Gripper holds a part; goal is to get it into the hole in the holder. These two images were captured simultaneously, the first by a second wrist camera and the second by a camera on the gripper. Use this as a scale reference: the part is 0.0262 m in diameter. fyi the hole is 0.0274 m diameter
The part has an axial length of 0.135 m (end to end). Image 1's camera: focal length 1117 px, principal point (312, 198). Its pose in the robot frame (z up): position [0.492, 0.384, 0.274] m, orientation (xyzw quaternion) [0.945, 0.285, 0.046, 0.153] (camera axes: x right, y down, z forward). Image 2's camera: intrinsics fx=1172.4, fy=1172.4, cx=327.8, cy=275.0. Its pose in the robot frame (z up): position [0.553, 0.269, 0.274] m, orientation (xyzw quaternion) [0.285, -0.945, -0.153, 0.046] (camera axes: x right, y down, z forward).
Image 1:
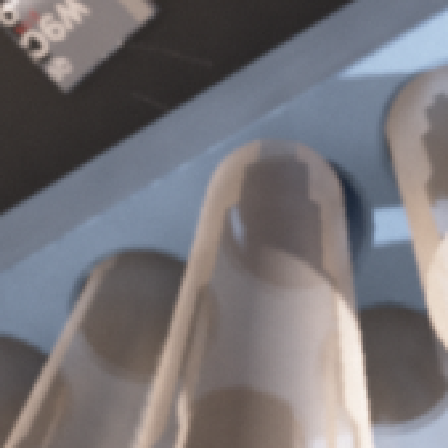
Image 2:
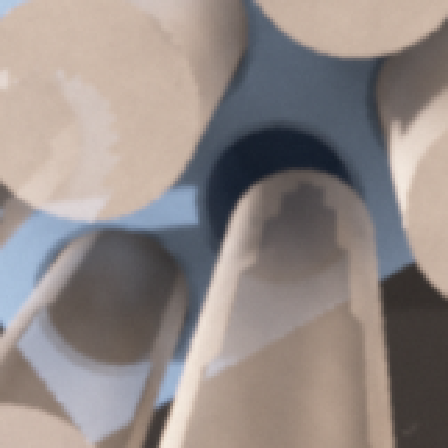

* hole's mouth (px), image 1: (296, 228)
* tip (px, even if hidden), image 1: (275, 203)
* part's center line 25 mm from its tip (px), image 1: (271, 248)
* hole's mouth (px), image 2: (279, 203)
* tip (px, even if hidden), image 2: (302, 238)
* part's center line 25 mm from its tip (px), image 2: (297, 284)
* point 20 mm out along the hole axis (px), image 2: (274, 234)
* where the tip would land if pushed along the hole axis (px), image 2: (302, 235)
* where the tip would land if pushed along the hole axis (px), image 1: (275, 199)
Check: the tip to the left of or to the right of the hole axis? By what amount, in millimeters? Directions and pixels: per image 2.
4.7 mm right
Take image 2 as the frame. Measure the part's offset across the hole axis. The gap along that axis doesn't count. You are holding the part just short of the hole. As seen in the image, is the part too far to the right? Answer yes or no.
Yes
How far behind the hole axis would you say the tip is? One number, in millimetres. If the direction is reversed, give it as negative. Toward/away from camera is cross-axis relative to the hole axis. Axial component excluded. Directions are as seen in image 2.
5.5
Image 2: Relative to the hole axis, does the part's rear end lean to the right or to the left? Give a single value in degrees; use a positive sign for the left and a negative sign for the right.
0.5
